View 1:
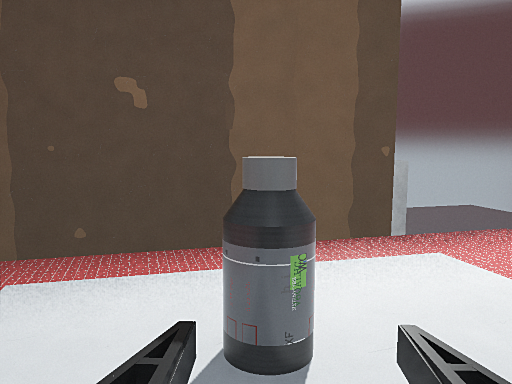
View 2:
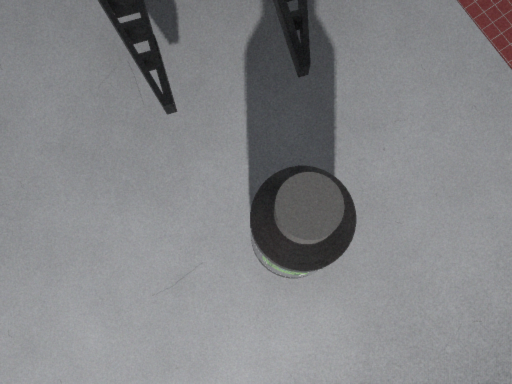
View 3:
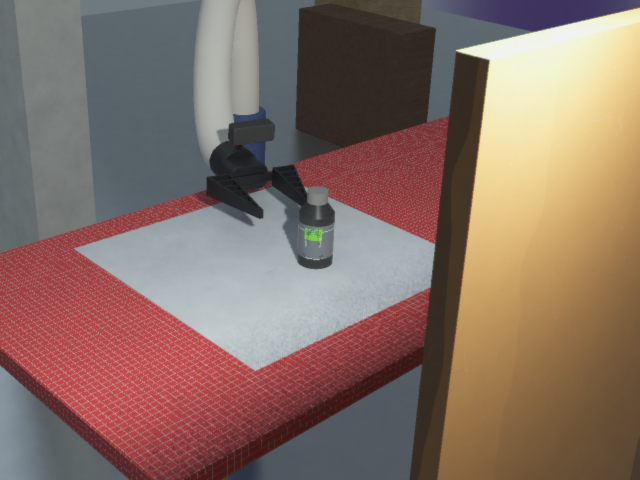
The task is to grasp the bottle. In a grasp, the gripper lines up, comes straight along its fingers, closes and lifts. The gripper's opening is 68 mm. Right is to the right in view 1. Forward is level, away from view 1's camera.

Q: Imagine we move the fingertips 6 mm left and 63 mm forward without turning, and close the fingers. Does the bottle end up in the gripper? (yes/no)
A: no
